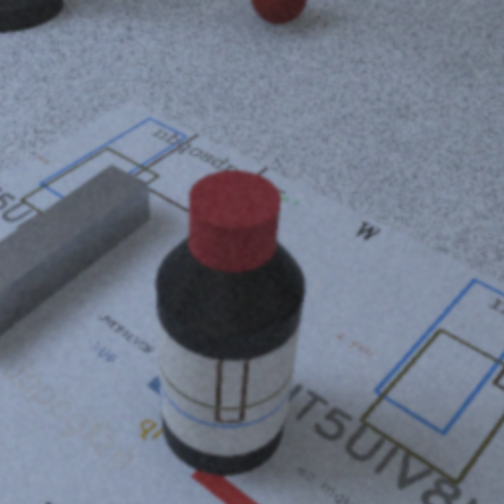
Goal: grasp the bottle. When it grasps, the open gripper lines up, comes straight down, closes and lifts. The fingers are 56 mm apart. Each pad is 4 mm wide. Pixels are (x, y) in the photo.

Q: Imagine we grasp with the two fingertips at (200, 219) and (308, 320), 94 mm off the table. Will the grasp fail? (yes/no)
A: no
